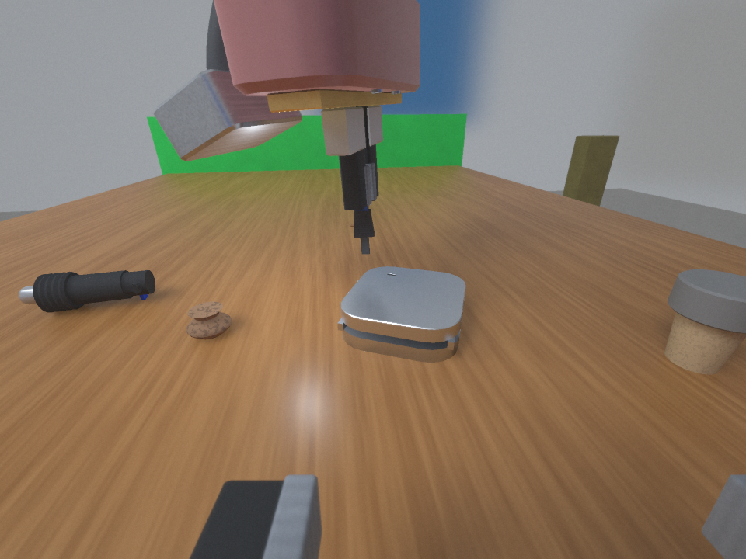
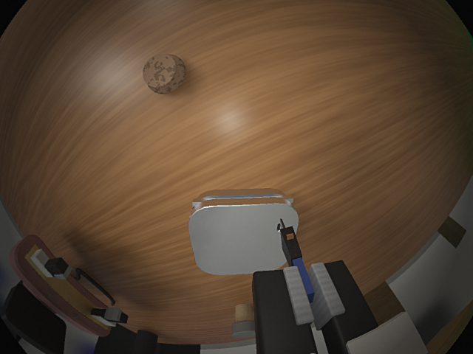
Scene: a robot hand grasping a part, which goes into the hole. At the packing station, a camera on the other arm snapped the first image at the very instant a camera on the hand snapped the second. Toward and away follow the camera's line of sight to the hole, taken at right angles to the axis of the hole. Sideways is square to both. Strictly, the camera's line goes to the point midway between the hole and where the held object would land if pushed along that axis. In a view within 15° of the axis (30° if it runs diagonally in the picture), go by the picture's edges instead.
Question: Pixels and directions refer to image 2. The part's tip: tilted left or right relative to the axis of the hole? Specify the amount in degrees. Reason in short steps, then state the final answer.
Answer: Tip at (281, 222)
30 mm back along its center line: (298, 268)
If it were straight, that would be at (302, 269)
The difference has a component of 3.5 px left
At about 2.74 px/mm, that's 3.5 / 2.74 = 1.3 mm
Its tail end leans asin(1.3 / 30) = 2° that way, so its tip points right
So: right, 2°
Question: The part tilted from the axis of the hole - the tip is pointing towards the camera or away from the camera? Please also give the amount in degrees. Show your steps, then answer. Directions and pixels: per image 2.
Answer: If it were straight, the part would be seen about 42° from end-on
It's seen about 39° from end-on
Its tail end leans 42 - 39 = 3° towards the camera, so its tip points away from the camera
So: away, 3°
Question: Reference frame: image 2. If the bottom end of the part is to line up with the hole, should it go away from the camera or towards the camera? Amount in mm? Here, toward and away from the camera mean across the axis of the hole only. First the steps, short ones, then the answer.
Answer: Image 2: tip at (281, 222), hole at (278, 227)
Image 1: tip at (365, 253), hole at (391, 274)
Let g be the gap along the axis, d the offset away from image 2's camera, and s the offset to the right in image 2
s ≈ 2.4 mm
In image 2 it looks -1.8 mm out along the axis: 0.68 g + 0.73 d - 0.01 s = -1.8
In image 1 it looks -16.1 mm across the axis (right is positive): 0.98 d - 0.2 s = -16.1
Solving: g = 14.5 mm, d = -15.9 mm
So: away, 15.9 mm
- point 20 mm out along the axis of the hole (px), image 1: (391, 245)
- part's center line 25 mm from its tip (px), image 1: (362, 215)
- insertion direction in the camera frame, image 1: [0.01, 0.90, 0.43]
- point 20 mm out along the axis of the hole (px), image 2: (288, 250)
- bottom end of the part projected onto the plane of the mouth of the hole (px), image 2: (274, 207)
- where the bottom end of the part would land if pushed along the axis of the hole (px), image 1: (366, 274)
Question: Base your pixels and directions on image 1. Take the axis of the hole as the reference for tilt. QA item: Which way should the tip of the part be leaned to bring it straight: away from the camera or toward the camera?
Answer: The tip should be leaned 3° toward the camera.
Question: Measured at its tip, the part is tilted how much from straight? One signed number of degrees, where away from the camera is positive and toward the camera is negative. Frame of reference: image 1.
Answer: +3°
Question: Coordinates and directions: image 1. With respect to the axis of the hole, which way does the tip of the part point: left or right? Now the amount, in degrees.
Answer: right, 3°
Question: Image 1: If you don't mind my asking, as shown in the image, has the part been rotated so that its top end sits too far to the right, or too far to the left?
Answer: Its top end sits 3° too far to the left.
